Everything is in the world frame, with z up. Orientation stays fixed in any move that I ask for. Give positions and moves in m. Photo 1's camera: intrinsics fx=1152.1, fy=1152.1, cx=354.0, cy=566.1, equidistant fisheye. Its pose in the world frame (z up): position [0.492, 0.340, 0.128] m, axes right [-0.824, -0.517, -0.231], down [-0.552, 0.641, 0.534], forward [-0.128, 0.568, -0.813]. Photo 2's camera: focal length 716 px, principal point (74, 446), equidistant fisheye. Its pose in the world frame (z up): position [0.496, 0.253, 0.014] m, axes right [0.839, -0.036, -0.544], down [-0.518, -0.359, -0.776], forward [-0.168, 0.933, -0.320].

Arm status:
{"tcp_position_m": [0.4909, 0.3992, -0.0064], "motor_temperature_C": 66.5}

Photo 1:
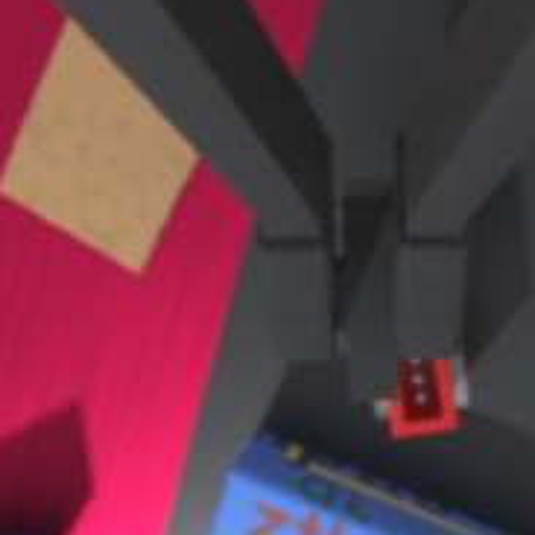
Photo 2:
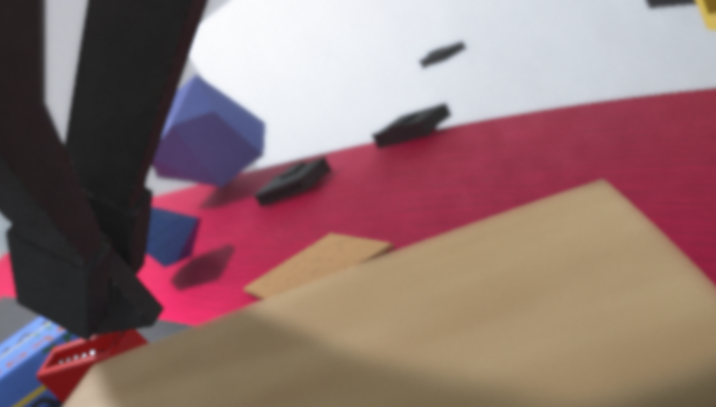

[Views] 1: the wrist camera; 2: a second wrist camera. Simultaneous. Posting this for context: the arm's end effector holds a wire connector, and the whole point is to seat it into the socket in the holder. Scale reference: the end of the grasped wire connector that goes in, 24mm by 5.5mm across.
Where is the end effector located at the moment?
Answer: [0.4909, 0.3992, -0.0064]
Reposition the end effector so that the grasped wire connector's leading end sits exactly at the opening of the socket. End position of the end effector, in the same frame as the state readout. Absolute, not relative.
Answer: [0.4796, 0.4061, -0.0080]
